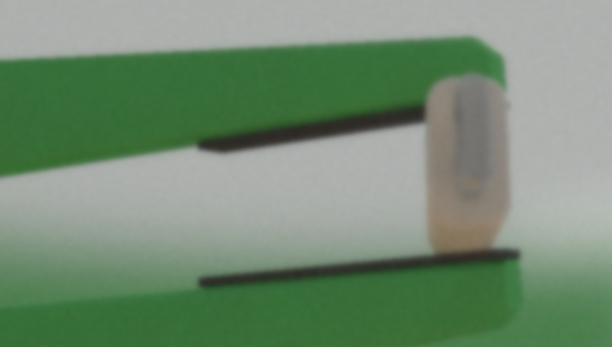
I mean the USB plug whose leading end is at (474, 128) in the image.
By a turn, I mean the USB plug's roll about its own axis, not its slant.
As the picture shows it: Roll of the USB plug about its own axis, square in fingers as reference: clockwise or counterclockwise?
clockwise
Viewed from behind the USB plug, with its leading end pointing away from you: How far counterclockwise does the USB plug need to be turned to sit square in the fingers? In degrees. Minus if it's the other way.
-2
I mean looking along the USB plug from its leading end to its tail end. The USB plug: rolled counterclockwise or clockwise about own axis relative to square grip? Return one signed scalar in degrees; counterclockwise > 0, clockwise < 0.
-2
